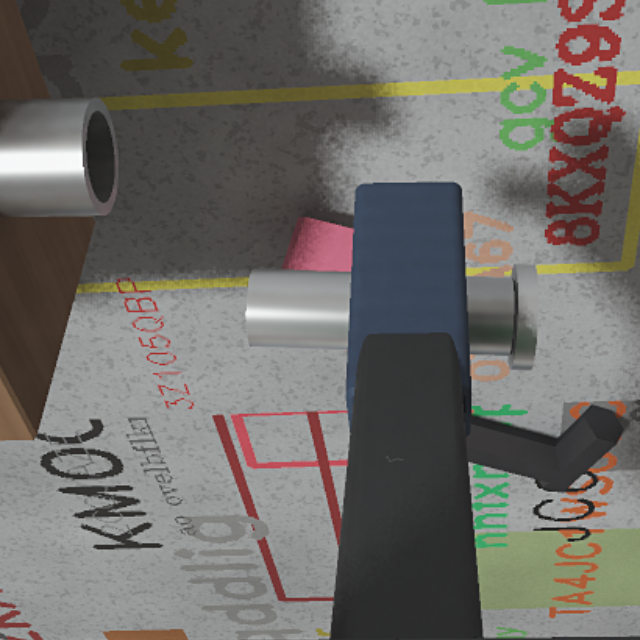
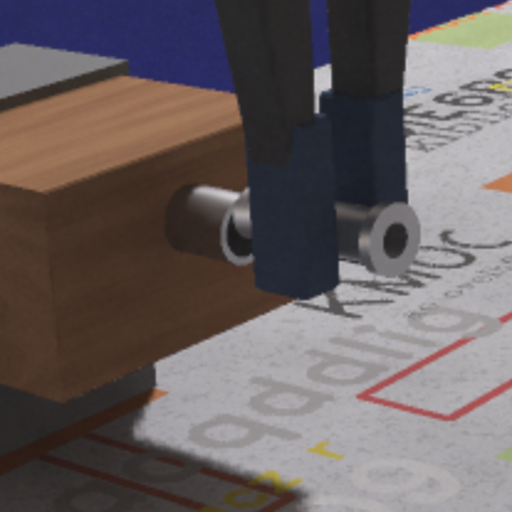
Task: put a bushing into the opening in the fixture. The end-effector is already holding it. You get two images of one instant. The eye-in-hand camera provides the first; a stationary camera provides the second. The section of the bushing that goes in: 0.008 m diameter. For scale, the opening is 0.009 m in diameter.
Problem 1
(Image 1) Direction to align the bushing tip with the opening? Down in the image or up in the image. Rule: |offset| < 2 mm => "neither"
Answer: Up
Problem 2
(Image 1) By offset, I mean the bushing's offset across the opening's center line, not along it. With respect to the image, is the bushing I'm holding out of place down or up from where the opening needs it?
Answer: down
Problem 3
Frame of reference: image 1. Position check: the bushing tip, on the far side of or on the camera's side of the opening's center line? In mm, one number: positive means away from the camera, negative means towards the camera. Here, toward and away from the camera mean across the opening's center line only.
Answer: 2.7
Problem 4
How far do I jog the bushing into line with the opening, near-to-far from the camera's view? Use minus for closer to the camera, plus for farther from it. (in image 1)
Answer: -2.7 mm
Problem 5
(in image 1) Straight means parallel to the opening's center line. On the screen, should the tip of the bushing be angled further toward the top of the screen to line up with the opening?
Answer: No
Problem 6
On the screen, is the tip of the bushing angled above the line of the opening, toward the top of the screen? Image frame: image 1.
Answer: Yes
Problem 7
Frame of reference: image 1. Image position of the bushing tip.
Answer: x=252, y=307
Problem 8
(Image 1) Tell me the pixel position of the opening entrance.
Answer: x=101, y=157
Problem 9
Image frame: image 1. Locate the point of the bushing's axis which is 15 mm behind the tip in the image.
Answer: x=399, y=312
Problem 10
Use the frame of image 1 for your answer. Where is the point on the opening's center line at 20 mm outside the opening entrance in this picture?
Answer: x=304, y=153
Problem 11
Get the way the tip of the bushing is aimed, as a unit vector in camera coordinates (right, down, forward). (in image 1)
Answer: [-1.00, -0.04, 0.00]
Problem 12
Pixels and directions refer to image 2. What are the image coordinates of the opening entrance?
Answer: x=245, y=230
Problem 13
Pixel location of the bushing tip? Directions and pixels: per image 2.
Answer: x=252, y=212
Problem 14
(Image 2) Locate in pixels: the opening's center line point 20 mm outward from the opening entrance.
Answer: x=340, y=251
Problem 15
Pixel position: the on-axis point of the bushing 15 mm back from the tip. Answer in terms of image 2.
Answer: x=325, y=226
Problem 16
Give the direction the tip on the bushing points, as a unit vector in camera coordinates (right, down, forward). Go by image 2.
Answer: [-0.69, -0.15, 0.71]
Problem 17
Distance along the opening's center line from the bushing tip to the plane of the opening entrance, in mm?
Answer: 14.0 mm
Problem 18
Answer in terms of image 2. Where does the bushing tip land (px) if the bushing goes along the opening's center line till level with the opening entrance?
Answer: x=186, y=198
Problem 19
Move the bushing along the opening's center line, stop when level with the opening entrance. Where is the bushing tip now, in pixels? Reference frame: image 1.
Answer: x=116, y=309
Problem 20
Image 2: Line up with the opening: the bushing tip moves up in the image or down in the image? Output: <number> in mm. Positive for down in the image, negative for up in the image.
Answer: 3.0
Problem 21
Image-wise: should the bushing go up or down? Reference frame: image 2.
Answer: Down
